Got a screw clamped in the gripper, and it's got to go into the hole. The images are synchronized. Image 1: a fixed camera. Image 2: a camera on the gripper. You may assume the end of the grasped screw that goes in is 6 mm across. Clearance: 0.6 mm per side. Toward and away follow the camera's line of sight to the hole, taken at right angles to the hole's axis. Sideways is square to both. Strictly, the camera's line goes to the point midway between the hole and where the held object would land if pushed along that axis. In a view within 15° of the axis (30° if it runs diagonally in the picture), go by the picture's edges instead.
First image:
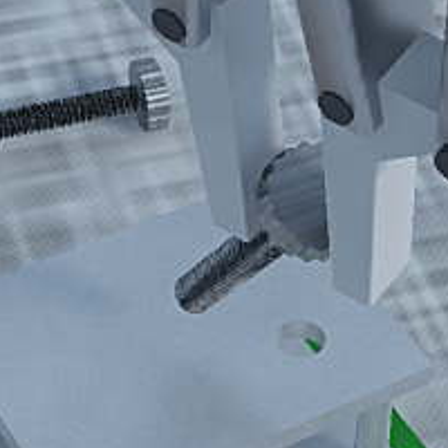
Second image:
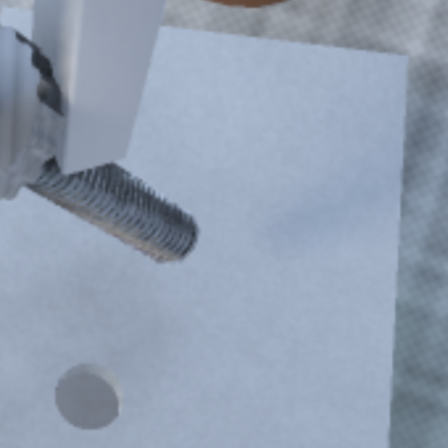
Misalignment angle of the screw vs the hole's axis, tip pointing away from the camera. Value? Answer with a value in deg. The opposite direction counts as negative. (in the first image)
25
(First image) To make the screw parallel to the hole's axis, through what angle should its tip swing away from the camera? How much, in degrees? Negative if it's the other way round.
-25
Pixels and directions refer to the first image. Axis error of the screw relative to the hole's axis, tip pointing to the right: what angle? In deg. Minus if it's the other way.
-22
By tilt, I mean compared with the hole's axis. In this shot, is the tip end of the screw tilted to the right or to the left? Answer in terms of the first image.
It's tilted to the left.
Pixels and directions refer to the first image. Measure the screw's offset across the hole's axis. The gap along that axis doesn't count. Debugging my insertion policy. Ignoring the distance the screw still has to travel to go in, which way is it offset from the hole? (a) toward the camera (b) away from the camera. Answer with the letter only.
a
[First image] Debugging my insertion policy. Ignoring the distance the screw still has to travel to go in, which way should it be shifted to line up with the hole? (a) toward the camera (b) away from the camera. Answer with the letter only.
b
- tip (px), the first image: x=193, y=294
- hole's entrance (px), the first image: x=300, y=338
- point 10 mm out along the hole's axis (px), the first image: x=303, y=289
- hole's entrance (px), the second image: x=89, y=396
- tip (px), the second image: x=172, y=237
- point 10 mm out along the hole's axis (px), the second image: x=101, y=369
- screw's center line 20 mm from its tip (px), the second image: x=83, y=182
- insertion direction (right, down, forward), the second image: [-0.05, 0.22, 0.97]
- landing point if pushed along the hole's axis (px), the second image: x=154, y=274
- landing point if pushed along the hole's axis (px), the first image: x=192, y=348
